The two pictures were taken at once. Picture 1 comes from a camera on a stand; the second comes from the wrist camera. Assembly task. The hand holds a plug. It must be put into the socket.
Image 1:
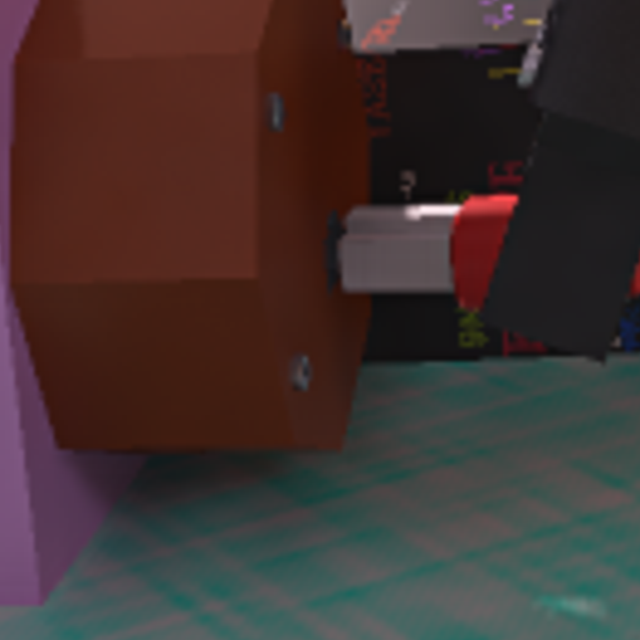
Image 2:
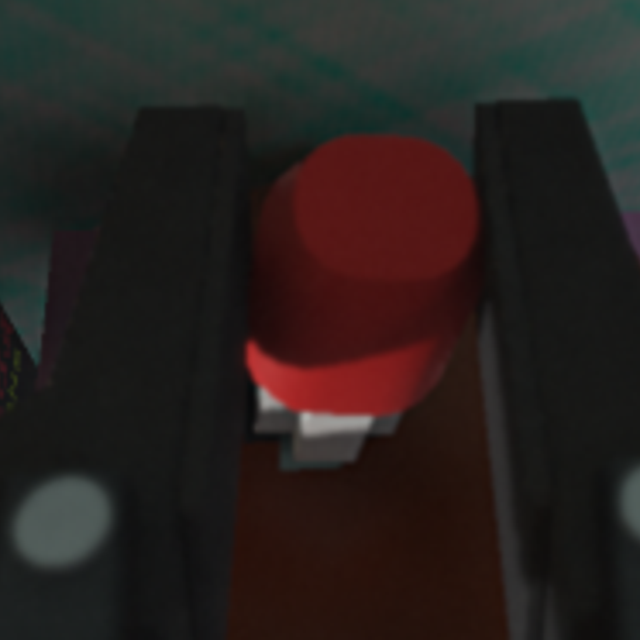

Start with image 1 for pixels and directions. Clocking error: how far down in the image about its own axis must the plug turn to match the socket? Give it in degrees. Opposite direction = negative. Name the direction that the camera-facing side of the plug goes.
+1.8
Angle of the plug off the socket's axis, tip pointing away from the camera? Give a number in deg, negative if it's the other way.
+5.5
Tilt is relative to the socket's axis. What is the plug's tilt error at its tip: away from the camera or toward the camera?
The tip is off by 5.5° away from the camera.
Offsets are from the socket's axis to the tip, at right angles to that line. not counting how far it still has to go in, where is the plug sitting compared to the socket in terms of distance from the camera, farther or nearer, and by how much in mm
nearer, 1.2 mm
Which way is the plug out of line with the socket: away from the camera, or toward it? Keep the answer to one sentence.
It is out of line toward the camera.
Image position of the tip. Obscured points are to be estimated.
(352, 254)
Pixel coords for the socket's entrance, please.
(335, 255)
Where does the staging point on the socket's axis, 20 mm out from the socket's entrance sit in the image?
(489, 250)
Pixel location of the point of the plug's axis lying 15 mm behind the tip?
(465, 252)
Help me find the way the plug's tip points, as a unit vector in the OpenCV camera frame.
[-0.95, 0.04, 0.30]
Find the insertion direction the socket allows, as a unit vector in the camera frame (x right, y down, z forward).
[-0.98, 0.05, 0.21]
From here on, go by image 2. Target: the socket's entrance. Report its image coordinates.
(310, 398)
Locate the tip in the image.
(323, 392)
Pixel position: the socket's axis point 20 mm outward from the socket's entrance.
(312, 310)
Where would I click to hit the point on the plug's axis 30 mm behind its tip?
(370, 251)
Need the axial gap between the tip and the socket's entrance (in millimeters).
2.5 mm
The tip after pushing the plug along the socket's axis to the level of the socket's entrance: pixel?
(323, 402)
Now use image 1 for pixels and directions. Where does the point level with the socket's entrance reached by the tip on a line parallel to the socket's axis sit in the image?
(333, 254)
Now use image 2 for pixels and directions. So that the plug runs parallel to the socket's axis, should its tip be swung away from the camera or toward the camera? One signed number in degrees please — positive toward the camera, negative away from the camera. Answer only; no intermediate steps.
+0.4
